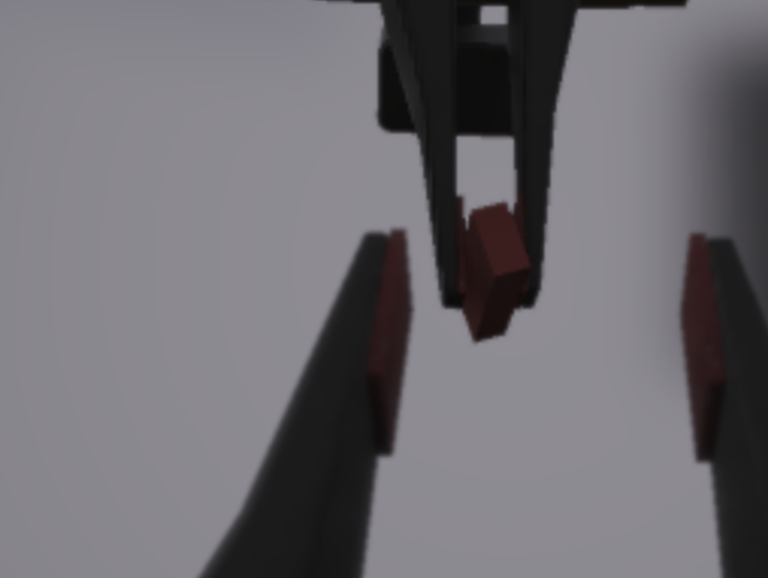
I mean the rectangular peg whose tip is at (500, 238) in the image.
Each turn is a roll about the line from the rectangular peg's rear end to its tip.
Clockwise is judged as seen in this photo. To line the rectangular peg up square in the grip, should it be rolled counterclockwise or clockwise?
Clockwise
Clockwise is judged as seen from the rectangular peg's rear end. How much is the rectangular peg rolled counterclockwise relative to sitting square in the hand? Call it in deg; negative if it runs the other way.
-17
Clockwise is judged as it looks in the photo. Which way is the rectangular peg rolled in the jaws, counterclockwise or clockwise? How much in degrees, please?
17 deg counterclockwise
